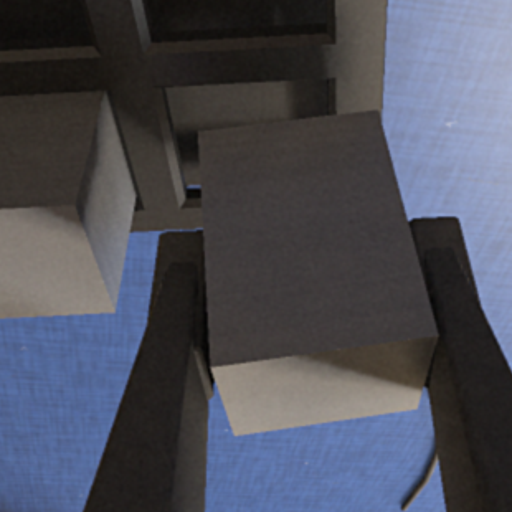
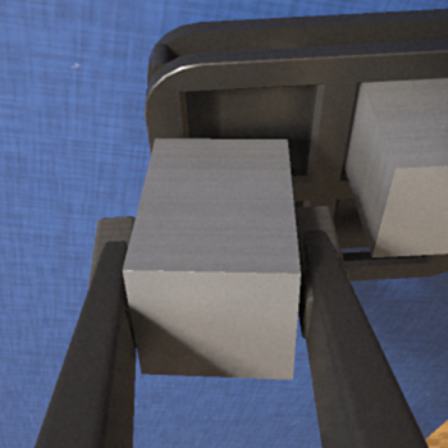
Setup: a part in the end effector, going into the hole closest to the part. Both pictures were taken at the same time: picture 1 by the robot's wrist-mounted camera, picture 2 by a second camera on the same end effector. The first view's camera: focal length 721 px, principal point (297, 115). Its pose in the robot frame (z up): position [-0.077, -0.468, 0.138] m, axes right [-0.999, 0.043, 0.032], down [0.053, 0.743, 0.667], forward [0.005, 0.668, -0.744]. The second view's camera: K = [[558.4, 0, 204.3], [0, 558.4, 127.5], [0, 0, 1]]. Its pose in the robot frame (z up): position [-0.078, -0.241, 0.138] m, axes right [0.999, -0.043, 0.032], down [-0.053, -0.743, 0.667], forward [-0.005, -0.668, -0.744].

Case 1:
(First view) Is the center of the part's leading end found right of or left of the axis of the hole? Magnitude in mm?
Right, 8.9 mm
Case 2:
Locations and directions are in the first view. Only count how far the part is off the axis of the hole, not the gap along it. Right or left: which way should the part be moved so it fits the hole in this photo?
left
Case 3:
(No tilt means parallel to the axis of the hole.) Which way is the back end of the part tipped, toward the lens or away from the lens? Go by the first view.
Away from the lens
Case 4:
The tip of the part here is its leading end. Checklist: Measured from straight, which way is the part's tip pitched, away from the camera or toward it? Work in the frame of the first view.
The tip is pitched 8° toward the camera.
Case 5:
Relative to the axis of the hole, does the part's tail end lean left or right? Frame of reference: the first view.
Right
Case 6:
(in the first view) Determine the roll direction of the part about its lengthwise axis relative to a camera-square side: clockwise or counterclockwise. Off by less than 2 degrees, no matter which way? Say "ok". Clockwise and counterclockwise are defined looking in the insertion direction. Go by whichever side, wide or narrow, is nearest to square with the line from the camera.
Clockwise
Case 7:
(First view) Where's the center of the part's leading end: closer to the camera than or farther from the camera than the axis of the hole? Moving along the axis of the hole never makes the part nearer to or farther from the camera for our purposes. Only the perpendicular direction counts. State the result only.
Closer
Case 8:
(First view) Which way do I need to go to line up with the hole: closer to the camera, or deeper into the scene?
Deeper into the scene.
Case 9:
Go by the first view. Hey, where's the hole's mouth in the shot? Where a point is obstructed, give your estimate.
(251, 148)
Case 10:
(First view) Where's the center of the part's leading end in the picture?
(292, 172)
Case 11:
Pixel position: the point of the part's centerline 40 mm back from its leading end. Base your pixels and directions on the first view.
(321, 360)
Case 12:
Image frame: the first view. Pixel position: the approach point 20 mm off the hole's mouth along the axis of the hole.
(250, 215)
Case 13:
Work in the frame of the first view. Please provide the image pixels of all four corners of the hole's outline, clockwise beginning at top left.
(160, 92), (328, 83), (330, 196), (184, 204)
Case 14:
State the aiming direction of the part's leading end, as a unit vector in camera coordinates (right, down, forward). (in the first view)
[-0.13, -0.76, 0.63]
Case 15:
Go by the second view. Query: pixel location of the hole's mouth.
(251, 140)
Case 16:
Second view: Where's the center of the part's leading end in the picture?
(222, 190)
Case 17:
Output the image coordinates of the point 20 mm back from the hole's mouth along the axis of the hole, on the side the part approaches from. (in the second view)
(258, 192)
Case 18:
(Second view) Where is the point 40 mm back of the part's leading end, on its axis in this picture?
(214, 308)
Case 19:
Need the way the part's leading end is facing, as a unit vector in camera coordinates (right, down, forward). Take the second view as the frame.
[0.07, -0.55, 0.83]
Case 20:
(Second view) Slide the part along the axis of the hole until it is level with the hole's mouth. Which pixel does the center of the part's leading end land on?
(219, 155)
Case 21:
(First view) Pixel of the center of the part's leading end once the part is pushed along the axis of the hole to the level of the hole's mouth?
(290, 128)
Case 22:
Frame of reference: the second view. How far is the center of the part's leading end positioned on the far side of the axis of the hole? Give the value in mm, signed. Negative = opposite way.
4.8
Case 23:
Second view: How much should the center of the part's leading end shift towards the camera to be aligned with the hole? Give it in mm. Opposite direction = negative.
4.8
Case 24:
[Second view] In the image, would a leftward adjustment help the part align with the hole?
No
